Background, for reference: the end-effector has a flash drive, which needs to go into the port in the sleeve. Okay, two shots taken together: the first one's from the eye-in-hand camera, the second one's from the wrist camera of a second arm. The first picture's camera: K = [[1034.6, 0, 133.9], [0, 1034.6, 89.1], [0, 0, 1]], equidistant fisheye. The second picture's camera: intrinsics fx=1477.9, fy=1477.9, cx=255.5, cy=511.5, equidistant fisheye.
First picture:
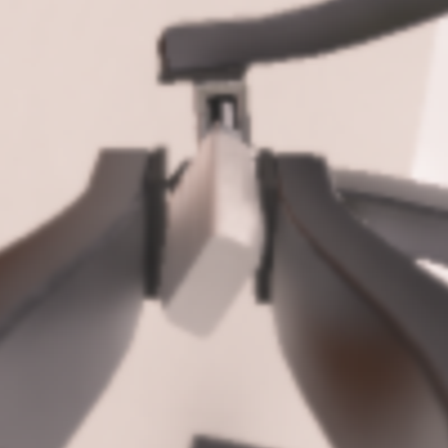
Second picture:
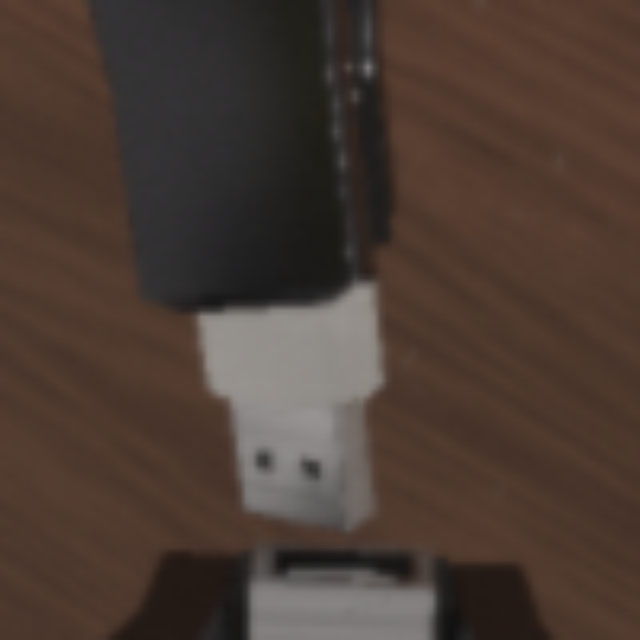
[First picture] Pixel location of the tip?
(209, 155)
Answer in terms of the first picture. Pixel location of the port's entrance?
(224, 131)
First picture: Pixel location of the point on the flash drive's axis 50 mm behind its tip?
(211, 285)
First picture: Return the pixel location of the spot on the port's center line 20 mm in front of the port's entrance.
(232, 152)
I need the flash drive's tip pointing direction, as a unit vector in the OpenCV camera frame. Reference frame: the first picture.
[0.06, -0.25, 0.97]
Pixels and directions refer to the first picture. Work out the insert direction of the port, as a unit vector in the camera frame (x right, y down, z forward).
[0.03, -0.12, 0.99]
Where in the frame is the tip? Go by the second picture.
(309, 513)
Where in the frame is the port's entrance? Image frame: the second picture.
(343, 564)
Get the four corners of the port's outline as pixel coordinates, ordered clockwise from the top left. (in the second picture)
(276, 548), (411, 553), (412, 580), (272, 574)
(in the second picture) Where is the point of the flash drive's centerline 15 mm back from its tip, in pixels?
(291, 358)
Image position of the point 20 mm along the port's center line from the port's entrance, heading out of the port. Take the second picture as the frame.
(350, 359)
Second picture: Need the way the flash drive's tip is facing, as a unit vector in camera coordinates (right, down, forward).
[0.12, 0.91, 0.39]
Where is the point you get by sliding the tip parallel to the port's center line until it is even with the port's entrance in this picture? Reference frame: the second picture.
(308, 548)
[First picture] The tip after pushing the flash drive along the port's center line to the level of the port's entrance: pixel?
(208, 151)
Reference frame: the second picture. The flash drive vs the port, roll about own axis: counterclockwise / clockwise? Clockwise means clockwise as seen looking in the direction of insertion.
clockwise
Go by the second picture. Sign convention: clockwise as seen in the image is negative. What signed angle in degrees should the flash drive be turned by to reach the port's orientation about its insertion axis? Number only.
34
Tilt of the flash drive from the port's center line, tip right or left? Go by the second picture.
right
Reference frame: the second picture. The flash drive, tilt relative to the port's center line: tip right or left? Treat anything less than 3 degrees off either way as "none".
right
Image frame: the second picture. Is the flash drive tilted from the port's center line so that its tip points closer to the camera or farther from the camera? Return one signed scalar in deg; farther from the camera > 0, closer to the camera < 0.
-3
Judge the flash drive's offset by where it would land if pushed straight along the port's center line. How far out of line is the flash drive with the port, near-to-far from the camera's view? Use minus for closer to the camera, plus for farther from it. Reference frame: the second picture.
+3 mm
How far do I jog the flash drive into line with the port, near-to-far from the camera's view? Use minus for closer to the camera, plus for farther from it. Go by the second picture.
-3 mm
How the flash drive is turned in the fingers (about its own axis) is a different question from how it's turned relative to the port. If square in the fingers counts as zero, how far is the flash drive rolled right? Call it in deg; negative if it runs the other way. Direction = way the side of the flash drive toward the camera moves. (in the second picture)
-28
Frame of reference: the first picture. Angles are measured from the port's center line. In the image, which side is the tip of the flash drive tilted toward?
Right
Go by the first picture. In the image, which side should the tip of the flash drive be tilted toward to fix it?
Left
